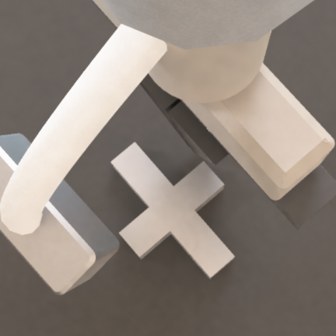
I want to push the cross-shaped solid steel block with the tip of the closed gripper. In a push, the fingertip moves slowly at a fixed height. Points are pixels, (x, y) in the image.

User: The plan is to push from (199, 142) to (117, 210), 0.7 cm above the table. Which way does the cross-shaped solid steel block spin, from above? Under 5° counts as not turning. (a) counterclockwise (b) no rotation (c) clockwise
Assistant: a

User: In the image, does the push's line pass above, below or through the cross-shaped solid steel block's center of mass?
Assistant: Above it

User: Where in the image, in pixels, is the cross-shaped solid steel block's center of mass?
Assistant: (172, 210)

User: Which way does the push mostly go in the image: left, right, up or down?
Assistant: left
